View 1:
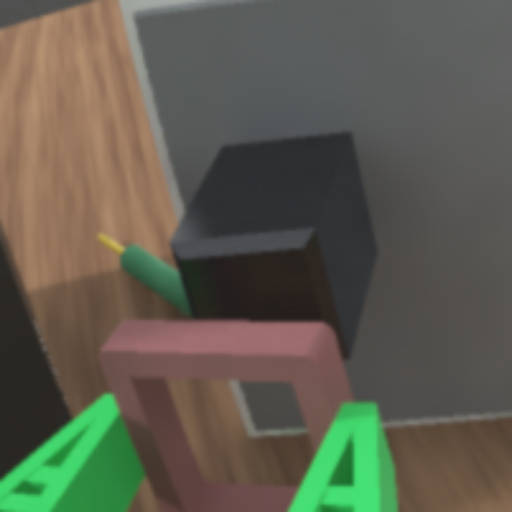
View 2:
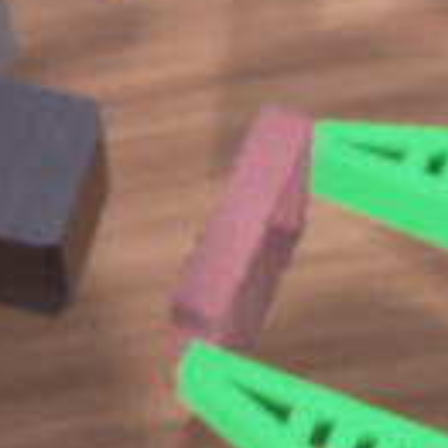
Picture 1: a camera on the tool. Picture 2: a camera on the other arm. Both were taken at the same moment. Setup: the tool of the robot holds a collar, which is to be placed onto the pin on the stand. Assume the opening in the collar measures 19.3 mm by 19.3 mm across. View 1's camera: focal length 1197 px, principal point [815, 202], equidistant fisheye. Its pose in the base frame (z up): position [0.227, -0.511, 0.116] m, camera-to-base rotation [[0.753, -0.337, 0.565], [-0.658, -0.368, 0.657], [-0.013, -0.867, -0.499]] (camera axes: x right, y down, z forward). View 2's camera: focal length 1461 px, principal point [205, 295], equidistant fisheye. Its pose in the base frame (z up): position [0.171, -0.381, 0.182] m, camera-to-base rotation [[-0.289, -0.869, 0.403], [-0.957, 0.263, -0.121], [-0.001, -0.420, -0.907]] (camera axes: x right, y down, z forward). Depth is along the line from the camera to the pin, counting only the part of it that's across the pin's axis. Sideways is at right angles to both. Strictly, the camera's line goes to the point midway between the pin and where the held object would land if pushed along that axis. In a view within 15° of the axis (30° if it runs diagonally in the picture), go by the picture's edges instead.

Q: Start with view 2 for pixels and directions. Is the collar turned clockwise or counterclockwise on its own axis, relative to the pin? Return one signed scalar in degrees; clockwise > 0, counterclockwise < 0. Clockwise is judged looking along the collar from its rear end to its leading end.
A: 0

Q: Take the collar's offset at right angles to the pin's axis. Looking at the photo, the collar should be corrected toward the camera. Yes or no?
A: Yes

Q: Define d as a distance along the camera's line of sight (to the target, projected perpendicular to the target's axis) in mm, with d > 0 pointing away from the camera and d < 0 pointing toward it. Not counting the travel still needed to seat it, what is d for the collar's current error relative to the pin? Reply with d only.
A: 4.7

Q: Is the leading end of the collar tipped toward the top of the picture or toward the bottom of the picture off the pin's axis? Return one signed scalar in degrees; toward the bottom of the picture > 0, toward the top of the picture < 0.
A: -8

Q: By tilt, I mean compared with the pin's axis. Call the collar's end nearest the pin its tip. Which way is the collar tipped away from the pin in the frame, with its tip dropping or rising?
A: rising

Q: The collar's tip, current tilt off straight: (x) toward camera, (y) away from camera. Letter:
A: y
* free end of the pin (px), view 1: [257, 309]
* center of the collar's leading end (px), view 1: [253, 419]
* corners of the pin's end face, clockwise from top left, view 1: [180, 259], [303, 247], [333, 358], [215, 367]
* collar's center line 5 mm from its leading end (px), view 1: [237, 449]
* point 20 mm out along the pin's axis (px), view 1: [216, 420]
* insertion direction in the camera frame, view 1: [-0.16, -0.49, 0.86]
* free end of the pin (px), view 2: [87, 214]
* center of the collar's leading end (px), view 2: [218, 250]
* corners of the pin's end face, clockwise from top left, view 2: [102, 119], [111, 189], [72, 304], [59, 243]
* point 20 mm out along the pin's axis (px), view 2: [266, 256]
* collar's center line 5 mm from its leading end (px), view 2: [260, 266]
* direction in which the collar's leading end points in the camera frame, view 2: [-0.92, -0.36, 0.18]
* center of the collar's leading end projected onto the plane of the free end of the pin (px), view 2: [94, 221]
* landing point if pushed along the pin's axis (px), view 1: [279, 340]
